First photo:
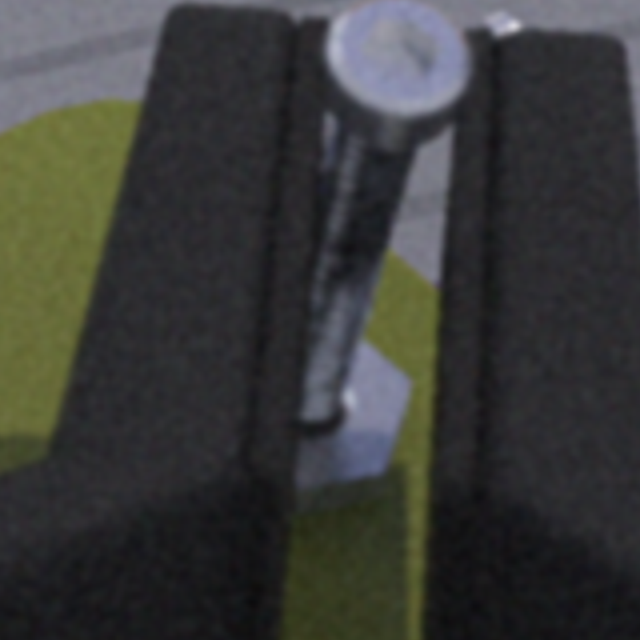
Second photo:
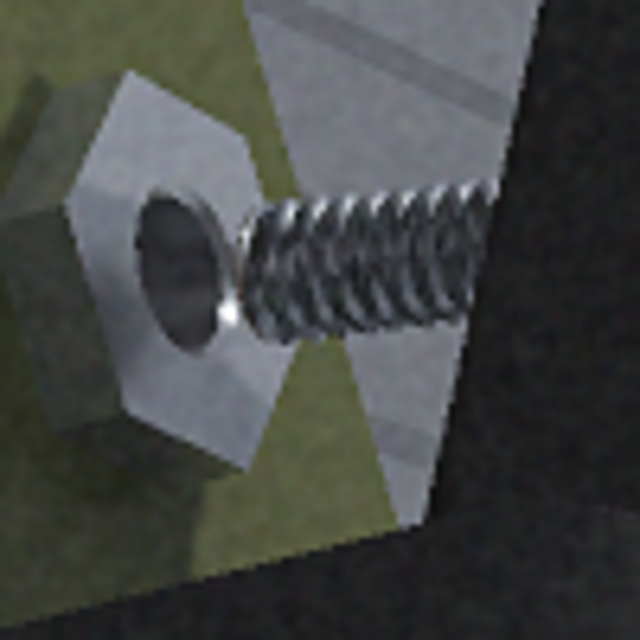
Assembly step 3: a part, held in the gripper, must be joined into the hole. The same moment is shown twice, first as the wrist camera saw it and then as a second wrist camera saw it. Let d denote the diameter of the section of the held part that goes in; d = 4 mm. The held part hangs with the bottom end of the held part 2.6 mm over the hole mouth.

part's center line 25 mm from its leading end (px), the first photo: x=384, y=110

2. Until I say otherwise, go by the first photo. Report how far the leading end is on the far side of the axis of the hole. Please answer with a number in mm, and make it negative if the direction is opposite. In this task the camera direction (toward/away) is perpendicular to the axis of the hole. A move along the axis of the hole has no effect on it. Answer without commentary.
-0.9
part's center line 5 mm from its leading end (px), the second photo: x=430, y=255
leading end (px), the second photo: x=264, y=274
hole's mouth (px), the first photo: x=305, y=403
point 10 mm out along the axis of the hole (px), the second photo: x=502, y=183

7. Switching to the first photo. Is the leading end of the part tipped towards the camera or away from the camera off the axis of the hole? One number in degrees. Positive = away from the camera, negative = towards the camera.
5

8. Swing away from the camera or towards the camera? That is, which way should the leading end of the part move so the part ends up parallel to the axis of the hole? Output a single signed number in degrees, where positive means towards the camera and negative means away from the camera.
5

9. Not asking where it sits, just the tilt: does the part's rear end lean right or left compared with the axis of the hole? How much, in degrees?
right, 6°

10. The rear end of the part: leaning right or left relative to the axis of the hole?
right
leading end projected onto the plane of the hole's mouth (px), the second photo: x=184, y=296
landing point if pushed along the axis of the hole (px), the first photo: x=306, y=416
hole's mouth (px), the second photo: x=187, y=269
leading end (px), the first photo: x=307, y=388
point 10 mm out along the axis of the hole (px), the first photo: x=311, y=288
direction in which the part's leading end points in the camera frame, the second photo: [-0.94, 0.14, 0.32]
